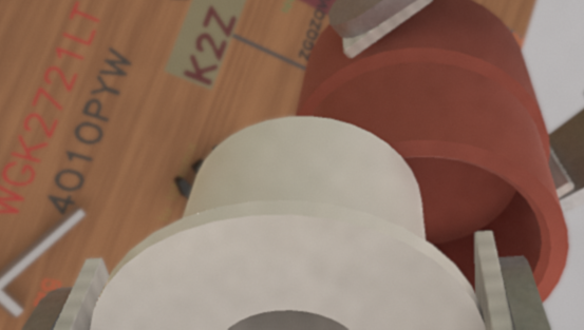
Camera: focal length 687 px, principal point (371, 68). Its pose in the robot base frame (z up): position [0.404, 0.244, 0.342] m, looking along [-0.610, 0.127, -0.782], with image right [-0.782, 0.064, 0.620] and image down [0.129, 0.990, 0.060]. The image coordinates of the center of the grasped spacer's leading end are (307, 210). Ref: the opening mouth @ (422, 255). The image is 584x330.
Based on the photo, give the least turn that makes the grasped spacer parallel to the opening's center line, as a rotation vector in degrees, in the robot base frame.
[-1, 2, -1]

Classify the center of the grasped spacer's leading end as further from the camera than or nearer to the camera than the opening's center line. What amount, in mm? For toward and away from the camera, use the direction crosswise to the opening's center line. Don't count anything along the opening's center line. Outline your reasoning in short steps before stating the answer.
Leading end at (307, 210), opening at (422, 255)
Gap along the axis ≈ 0.7 mm
Pushed straight in, it lands at (307, 206)
Its miss has a component of 43.1 px nearer to the camera
Scale that way ≈ 5.11 px/mm
Offset = 43.1 / 5.11 = 8.4 mm
So: nearer, 8.4 mm

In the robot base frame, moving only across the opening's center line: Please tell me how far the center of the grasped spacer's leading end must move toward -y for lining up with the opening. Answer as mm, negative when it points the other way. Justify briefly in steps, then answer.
Move to the right ≈ 16.8 mm, along [-0.77, 0.11, 0.63]
Move further from the camera ≈ 8.4 mm, along [-0.17, 0.91, -0.38]
y: 16.8 × 0.11 + 8.4 × 0.91 = 9.5 mm
So: -9.5

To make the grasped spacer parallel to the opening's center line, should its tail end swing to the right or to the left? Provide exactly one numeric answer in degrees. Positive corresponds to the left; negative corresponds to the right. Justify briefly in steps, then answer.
Leading end at (307, 210)
10 mm back along its center line: (301, 264)
If it were straight, that would be at (298, 264)
The difference has a component of 2.8 px to the right
At about 7.86 px/mm, that's 2.8 / 7.86 = 0.4 mm
Its tail end leans asin(0.4 / 10) = 2° that way, so its leading end points to the left
So: +2

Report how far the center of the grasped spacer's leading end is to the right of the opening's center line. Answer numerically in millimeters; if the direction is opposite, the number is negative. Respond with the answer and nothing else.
-16.8

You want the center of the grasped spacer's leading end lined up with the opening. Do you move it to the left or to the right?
right

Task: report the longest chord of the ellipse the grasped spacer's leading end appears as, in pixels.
229 px

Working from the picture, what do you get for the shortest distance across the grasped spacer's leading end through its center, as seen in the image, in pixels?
172 px

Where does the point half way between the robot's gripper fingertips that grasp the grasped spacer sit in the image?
(297, 293)

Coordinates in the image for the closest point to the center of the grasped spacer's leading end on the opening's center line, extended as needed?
(423, 259)
